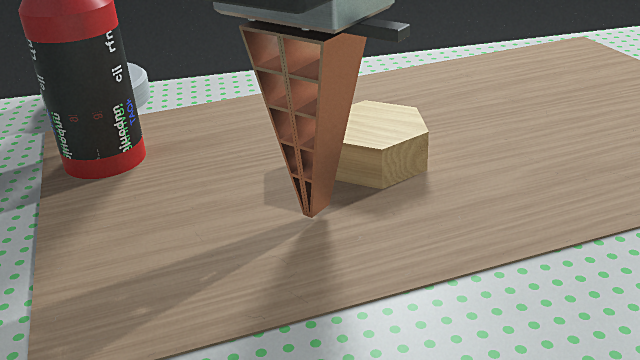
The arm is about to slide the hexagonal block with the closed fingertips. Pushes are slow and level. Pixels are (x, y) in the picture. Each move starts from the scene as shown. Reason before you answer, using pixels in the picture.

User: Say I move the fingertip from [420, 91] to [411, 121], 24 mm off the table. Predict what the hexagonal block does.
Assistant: Center of mass: [373, 142]
Looking along the push, its line passes 24 mm left of the center of mass.
Pushing on the left turns it clockwise.
Answer: It slides, and turns clockwise by about 20° (seen from above).

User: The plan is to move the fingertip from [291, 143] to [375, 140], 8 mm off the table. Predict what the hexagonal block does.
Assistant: Center of mass: [373, 142]
Looking along the push, its line passes 15 mm left of the center of mass.
Pushing on the left turns it clockwise.
Answer: It slides, and turns clockwise by about 40° (seen from above).
